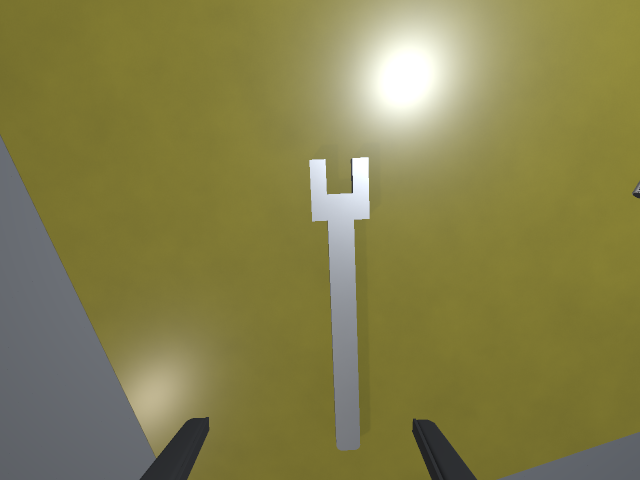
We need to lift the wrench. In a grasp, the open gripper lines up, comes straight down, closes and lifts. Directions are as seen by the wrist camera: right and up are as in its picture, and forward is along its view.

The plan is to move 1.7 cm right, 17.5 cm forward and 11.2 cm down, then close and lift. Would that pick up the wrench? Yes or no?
No

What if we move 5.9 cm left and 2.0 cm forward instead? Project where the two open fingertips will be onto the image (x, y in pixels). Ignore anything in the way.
(66, 394) and (239, 396)

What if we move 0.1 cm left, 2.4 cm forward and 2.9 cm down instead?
(226, 465) and (392, 466)

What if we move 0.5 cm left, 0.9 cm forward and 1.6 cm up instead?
(205, 362) and (391, 364)

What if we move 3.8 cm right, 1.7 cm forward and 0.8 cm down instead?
(330, 418) and (504, 419)
